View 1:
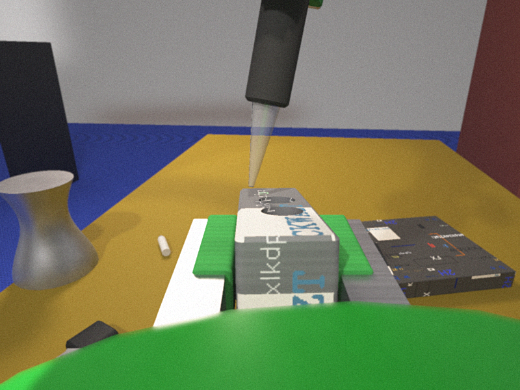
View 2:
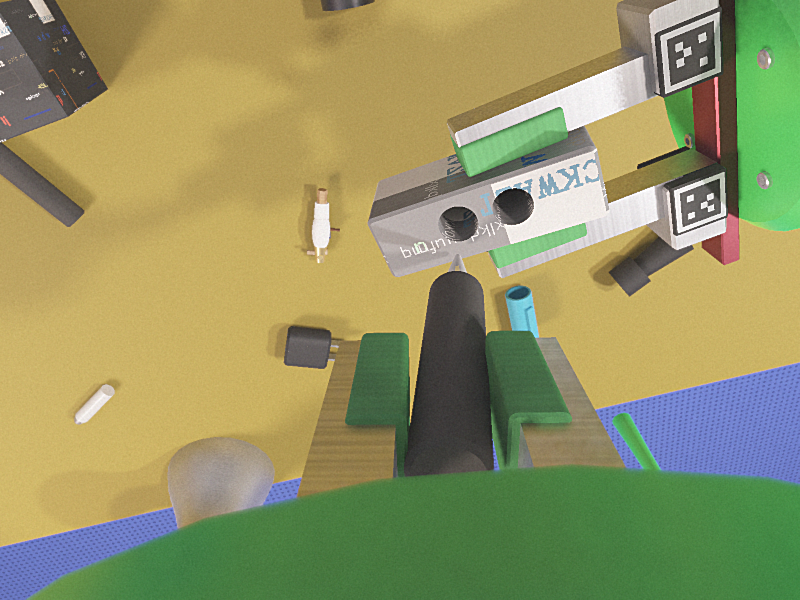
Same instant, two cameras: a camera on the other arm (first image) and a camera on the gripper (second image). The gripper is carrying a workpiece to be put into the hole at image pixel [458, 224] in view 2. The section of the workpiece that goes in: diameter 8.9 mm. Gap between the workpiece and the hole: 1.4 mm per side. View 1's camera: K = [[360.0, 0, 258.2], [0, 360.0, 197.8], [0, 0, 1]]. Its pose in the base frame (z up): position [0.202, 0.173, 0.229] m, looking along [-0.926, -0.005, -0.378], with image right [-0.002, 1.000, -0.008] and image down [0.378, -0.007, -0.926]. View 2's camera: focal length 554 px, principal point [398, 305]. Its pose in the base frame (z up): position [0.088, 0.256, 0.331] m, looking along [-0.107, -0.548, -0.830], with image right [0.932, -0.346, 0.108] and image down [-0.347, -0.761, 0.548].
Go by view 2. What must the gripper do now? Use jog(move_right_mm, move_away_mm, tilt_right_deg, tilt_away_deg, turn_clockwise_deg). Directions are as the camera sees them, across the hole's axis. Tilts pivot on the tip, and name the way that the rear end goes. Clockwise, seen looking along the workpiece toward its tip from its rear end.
jog(0.1, -8.7, 1, 11, 0)
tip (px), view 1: [251, 186]
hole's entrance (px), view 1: [277, 199]
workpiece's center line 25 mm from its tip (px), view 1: [265, 108]
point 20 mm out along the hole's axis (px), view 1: [277, 136]
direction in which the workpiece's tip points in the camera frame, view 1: [-0.18, 0.96, 0.22]
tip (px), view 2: [457, 256]
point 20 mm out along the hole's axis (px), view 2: [458, 261]
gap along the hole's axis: 4.0 mm
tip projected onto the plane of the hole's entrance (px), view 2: [457, 249]
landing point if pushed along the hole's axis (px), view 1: [251, 198]
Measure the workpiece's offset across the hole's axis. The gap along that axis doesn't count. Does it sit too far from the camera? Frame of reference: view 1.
Yes.
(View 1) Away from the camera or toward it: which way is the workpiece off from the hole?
away
